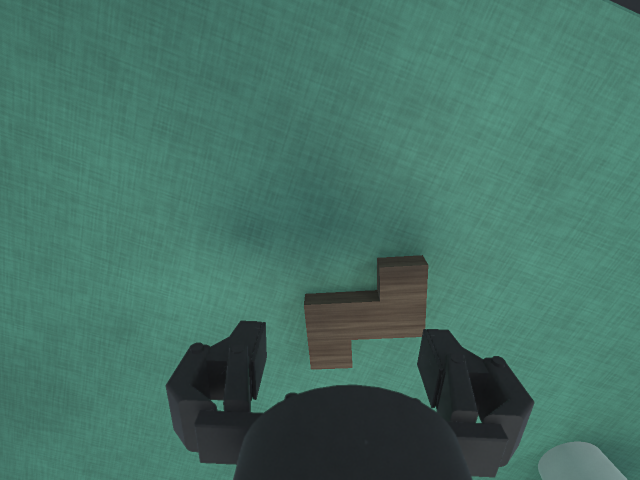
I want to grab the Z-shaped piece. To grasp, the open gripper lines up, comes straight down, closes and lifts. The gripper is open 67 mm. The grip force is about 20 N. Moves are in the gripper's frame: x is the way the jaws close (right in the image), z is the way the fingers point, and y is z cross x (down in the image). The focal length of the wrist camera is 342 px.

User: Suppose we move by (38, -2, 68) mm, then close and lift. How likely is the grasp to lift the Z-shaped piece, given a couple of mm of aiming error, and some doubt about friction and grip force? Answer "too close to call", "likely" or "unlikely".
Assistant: likely

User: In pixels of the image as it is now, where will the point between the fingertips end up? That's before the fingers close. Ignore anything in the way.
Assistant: (400, 270)

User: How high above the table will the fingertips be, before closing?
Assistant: 5 mm
